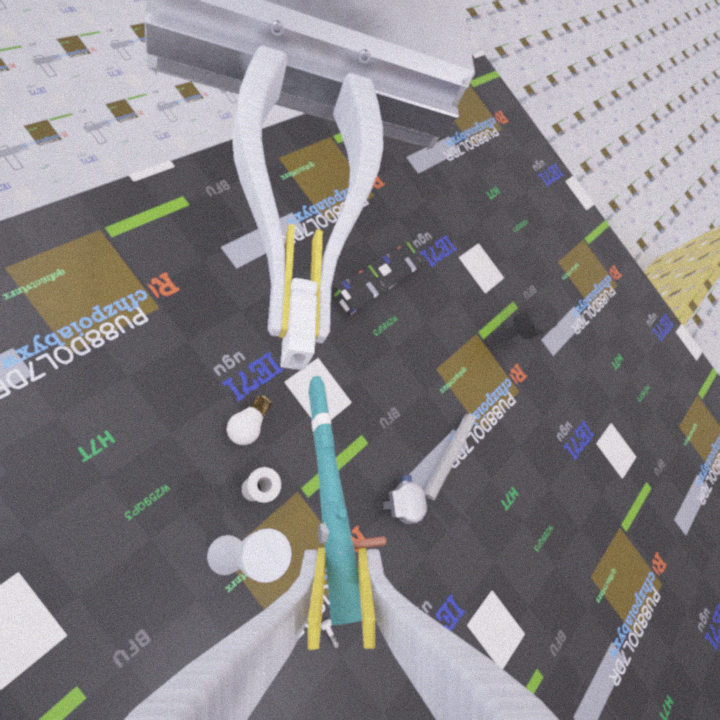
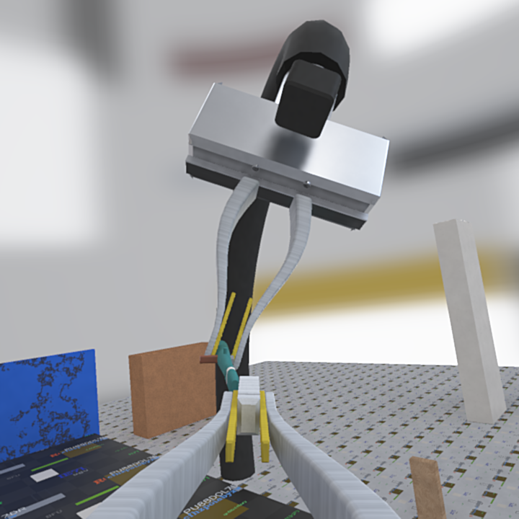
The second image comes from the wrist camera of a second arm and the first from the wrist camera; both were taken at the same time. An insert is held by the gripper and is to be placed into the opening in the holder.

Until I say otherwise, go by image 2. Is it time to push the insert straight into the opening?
No. Tilt the insert's back end 10° right, pivoting on its leading end. Shift the insert 0.006 m right. Then guide it straight in.
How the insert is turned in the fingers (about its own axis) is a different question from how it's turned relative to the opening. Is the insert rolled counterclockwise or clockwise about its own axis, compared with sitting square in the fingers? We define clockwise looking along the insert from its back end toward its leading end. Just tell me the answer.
clockwise
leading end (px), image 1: (315, 379)
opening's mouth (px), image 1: (297, 360)
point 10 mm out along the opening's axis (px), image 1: (295, 391)
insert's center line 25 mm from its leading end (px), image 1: (327, 463)
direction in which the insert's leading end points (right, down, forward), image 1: [-0.17, -0.90, 0.40]
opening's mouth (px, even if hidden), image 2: (248, 391)
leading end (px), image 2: (234, 387)
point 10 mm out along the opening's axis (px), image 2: (249, 383)
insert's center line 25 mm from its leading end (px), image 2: (228, 370)
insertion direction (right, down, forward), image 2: [0.03, -0.02, -1.00]
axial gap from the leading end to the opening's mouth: 0.005 m
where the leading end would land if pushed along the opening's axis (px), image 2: (234, 391)
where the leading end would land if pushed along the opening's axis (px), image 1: (315, 362)
